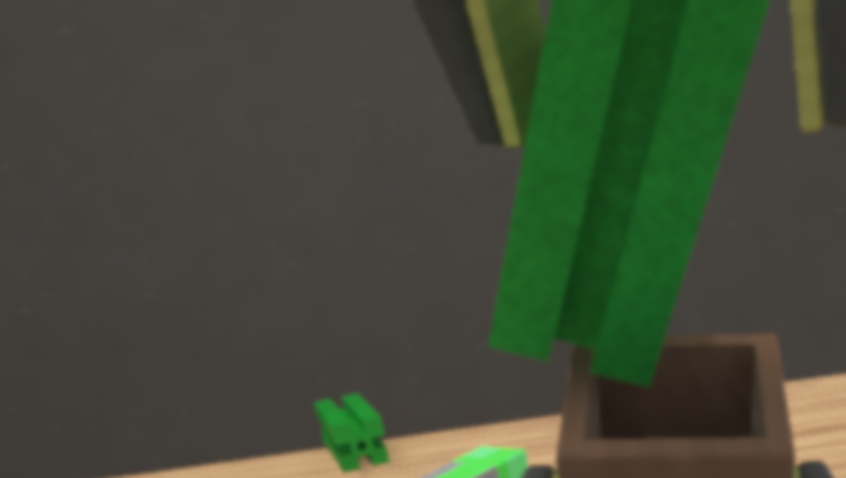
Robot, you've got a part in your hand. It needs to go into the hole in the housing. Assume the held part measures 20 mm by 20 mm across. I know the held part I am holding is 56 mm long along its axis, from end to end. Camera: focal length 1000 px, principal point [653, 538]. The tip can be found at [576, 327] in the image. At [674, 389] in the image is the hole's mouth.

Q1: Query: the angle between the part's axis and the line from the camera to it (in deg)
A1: 61.3°

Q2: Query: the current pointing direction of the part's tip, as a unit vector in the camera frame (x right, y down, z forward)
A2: [-0.26, 0.73, 0.63]

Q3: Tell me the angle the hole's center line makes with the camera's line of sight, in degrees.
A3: 57.5°

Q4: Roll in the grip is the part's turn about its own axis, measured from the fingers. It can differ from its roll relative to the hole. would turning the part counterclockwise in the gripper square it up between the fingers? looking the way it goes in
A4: no

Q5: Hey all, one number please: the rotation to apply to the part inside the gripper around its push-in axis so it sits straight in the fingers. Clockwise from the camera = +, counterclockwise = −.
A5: 19.3°

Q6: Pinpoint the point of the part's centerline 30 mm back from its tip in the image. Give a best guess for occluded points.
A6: [635, 90]

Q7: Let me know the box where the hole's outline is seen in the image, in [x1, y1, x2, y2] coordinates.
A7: [583, 344, 767, 440]

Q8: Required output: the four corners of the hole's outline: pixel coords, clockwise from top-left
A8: [594, 346], [755, 344], [767, 437], [583, 440]

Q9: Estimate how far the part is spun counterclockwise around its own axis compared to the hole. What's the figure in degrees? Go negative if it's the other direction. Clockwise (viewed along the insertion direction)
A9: -1.1

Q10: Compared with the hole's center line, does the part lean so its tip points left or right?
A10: left

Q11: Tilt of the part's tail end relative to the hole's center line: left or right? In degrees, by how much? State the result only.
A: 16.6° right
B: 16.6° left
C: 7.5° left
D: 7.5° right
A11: A

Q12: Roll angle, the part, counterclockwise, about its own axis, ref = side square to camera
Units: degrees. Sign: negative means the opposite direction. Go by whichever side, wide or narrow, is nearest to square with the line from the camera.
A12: 1.6

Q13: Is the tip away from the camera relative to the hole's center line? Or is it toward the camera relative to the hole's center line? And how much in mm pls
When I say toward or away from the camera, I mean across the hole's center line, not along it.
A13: away, 10 mm

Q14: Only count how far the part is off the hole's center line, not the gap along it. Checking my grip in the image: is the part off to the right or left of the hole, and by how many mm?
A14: Left, 12 mm

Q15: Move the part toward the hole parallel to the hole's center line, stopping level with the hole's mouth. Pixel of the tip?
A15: [578, 350]

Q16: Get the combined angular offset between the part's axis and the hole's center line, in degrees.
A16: 16.6°
